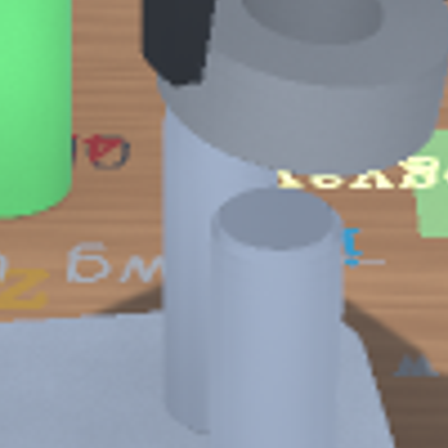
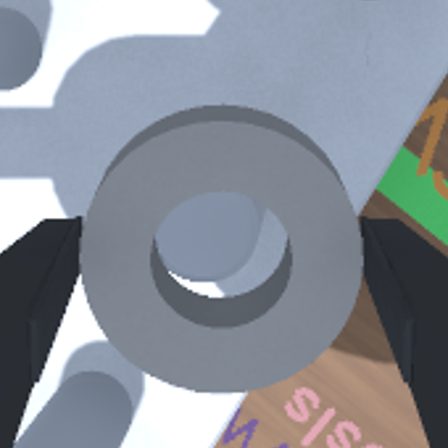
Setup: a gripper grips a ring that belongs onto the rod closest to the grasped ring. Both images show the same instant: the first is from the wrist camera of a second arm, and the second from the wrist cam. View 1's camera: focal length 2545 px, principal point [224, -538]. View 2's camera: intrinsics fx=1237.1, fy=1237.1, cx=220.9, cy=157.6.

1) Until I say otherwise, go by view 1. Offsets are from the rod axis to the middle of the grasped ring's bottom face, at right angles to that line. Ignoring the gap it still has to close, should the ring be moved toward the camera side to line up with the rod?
Yes
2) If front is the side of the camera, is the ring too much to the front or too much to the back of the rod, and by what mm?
Too much to the back, 3.4 mm.
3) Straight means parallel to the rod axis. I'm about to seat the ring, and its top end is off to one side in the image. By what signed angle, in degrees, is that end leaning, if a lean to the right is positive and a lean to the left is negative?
8°
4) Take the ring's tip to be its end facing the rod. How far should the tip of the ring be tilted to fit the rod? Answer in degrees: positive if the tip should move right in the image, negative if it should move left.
+8°
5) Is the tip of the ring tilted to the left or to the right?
The tip is tilted to the left.
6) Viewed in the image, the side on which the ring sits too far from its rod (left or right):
Right
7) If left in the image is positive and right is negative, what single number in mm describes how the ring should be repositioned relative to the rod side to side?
+2.1 mm
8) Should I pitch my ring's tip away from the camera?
No.
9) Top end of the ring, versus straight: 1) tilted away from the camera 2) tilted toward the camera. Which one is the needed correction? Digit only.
1
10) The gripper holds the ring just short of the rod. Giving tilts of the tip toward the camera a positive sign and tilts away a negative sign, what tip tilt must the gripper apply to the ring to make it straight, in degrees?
+4°
